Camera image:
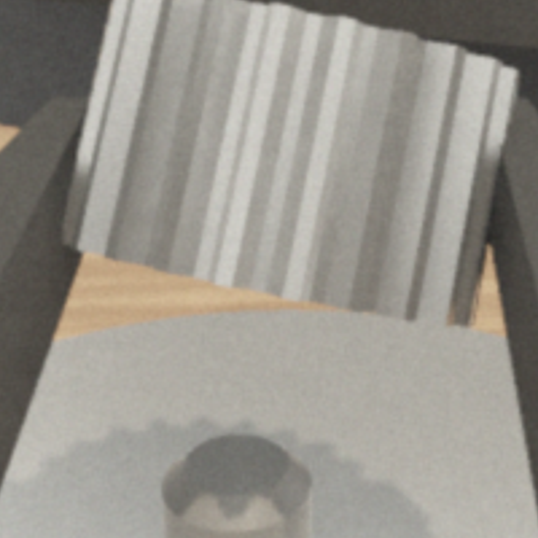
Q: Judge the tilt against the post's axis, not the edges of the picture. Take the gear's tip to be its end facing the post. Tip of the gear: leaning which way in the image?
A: Left
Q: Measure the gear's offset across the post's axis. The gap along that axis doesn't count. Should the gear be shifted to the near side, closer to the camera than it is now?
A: Yes
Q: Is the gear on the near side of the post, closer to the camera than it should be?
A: No
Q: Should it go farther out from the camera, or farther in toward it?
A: Farther in toward the camera, 4.1 mm.
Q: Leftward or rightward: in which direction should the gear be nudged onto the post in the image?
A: Leftward
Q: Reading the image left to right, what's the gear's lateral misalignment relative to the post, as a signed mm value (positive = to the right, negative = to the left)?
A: +2.7 mm
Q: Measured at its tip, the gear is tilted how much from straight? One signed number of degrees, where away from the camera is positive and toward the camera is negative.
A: -25°
